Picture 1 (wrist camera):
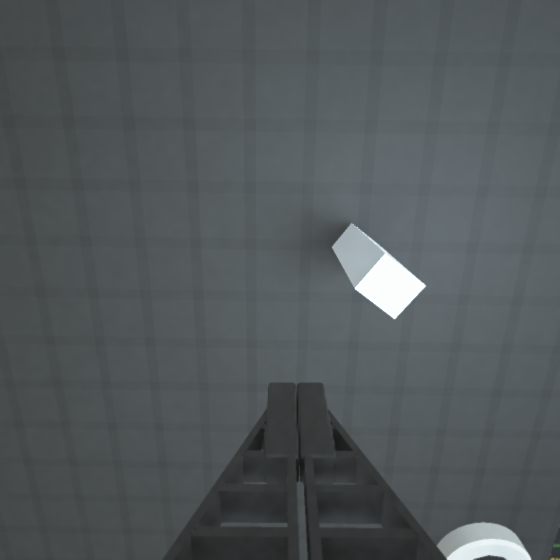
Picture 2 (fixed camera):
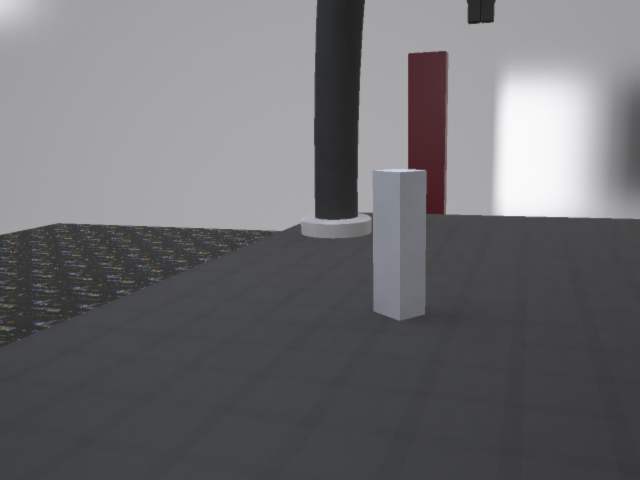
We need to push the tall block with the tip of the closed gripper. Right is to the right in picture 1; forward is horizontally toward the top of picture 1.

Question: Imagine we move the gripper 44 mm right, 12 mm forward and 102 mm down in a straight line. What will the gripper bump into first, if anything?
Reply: The tall block
